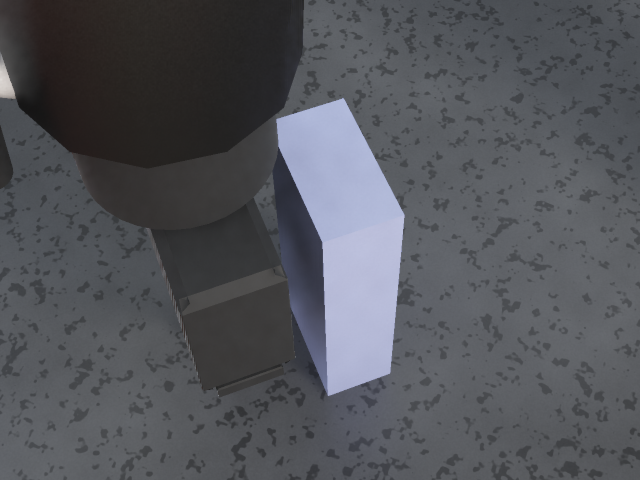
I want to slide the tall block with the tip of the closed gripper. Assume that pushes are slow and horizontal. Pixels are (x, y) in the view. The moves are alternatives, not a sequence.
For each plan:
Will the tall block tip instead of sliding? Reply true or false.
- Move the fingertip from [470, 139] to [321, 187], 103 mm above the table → true
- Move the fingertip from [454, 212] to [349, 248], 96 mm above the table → true
